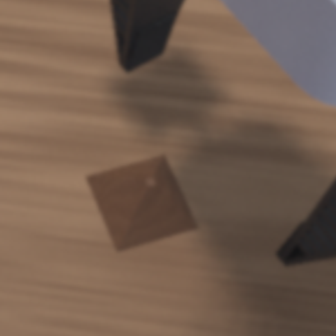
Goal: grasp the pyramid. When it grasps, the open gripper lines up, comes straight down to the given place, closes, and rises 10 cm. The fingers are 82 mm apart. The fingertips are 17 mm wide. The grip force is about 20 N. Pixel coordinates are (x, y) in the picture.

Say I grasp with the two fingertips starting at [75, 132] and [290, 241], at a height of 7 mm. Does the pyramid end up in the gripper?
No
